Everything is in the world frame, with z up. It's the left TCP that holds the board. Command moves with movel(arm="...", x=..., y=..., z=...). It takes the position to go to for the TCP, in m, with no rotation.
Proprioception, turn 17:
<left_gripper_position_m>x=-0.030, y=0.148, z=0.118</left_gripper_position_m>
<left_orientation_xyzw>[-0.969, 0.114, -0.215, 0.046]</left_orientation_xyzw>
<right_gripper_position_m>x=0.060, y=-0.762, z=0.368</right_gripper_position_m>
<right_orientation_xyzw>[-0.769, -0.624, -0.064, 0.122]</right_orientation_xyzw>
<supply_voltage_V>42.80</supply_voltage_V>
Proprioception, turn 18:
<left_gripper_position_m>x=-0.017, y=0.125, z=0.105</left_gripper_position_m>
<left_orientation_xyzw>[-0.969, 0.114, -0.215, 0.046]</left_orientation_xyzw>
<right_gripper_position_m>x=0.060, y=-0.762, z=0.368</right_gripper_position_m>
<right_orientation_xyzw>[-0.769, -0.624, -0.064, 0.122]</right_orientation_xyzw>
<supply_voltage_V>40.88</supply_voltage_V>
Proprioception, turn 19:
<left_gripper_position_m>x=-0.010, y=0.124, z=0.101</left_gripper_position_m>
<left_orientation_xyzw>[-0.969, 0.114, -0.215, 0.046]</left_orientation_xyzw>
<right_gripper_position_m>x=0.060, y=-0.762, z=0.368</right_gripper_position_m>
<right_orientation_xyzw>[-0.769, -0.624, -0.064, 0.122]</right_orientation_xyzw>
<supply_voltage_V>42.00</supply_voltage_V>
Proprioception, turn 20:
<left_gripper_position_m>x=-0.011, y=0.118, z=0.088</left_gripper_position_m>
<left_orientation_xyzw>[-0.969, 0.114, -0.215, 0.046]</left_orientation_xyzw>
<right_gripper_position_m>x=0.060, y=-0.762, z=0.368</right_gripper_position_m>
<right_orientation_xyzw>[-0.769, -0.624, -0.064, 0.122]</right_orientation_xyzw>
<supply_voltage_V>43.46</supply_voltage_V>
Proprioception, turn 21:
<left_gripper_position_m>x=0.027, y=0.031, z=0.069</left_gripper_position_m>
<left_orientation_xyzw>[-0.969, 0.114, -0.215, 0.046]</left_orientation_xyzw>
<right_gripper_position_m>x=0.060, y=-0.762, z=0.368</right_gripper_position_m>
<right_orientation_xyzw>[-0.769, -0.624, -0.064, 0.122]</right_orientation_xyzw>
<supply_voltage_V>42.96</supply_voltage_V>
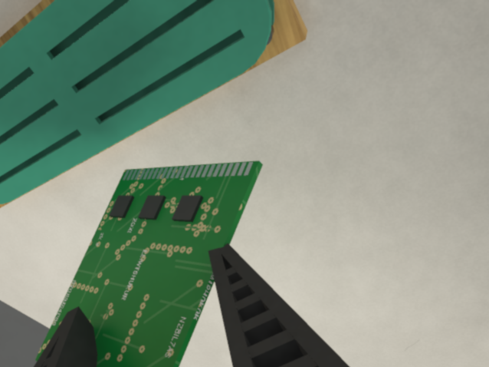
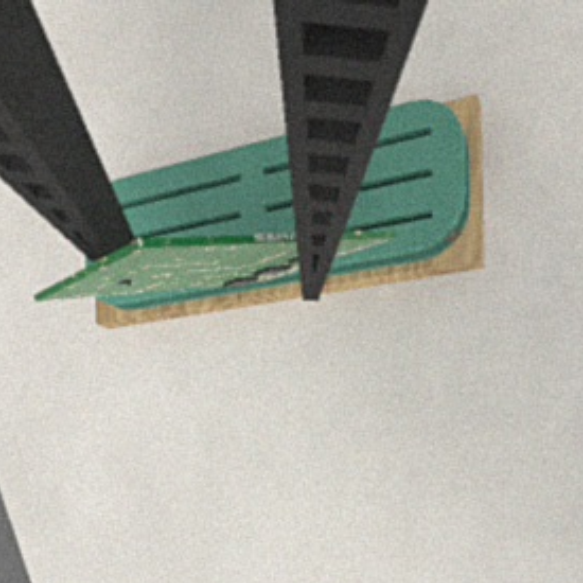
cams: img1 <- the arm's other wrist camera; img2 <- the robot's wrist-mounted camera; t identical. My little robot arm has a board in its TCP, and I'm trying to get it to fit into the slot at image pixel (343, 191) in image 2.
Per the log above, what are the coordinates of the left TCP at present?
x=0.027, y=0.031, z=0.069
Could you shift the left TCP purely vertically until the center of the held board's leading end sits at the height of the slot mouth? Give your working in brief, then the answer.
Now at x=0.027, y=0.031, z=0.069
Move by x=0.000, y=0.000, z=-0.022
x: 0.027 + 0.000 = 0.027
y: 0.031 + 0.000 = 0.031
z: 0.069 - 0.022 = 0.047
Answer: movel(arm="left", x=0.027, y=0.031, z=0.047)
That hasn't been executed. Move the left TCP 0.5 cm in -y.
movel(arm="left", x=0.027, y=0.026, z=0.069)
